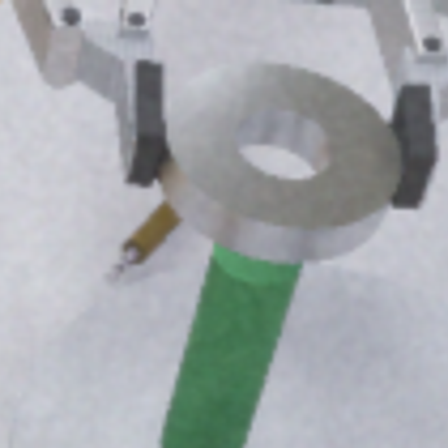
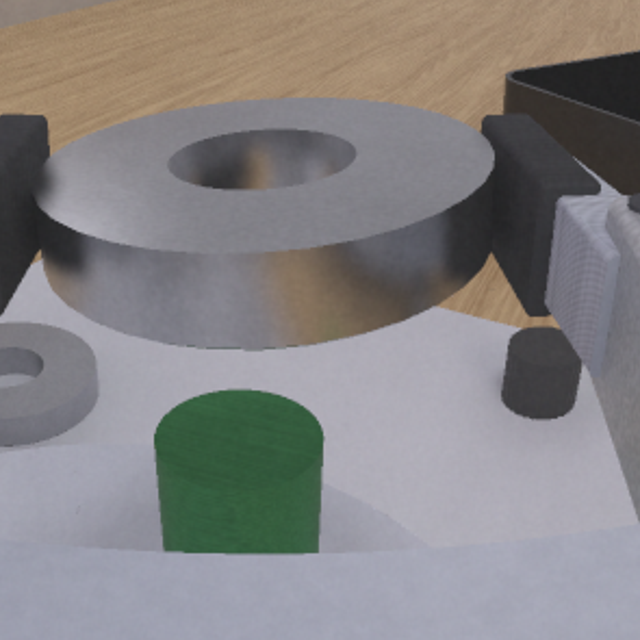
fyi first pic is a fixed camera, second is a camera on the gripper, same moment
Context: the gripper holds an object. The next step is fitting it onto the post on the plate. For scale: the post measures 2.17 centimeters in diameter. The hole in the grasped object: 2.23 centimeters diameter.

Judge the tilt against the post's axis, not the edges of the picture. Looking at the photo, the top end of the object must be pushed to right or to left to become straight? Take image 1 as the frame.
left
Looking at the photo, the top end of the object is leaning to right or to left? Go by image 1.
right
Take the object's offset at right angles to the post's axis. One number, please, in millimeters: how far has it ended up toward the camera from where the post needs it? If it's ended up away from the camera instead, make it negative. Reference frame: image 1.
+6.4 mm
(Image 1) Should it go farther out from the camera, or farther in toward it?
Farther out from the camera, 6.4 mm.
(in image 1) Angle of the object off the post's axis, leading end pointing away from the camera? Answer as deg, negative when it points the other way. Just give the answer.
0
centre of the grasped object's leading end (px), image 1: (270, 179)
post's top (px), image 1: (258, 252)
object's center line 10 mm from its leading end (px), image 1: (284, 144)
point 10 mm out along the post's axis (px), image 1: (268, 219)
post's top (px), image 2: (238, 436)
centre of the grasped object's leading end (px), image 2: (267, 236)
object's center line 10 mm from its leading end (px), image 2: (261, 158)
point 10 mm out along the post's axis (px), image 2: (237, 373)
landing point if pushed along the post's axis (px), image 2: (267, 410)
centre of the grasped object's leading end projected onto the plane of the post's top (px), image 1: (244, 268)
